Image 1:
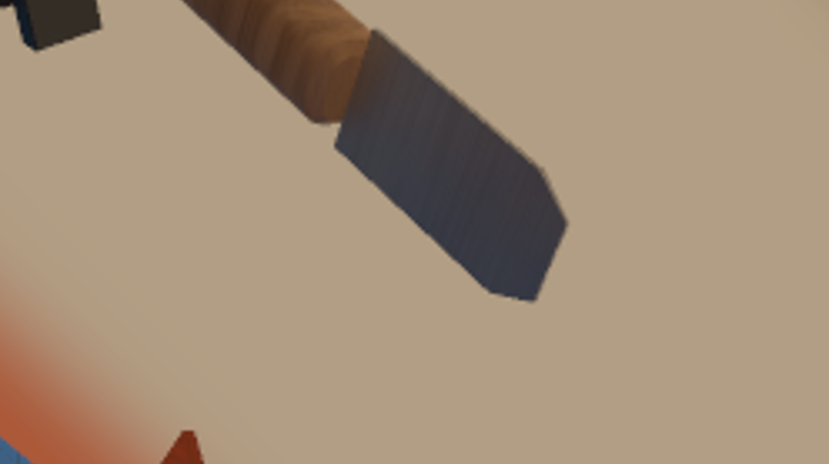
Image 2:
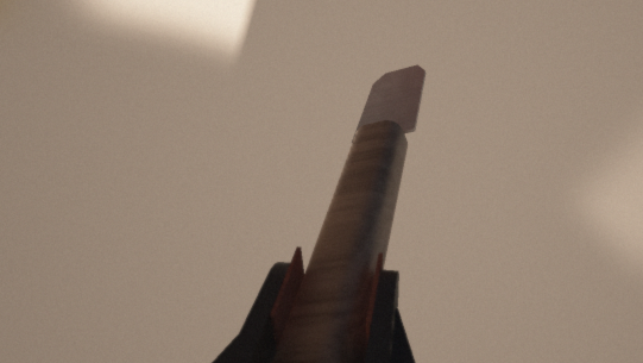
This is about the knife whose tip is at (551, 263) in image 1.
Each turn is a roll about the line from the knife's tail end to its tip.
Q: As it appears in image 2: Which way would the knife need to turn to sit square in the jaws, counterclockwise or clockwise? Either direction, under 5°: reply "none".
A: clockwise
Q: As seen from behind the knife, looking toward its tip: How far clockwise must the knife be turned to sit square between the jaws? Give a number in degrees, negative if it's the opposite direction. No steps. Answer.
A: 20
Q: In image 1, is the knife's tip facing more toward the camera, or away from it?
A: toward
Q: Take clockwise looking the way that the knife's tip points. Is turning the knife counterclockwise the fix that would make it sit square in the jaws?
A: no
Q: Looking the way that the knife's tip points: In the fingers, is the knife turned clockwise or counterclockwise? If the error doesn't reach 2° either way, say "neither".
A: counterclockwise
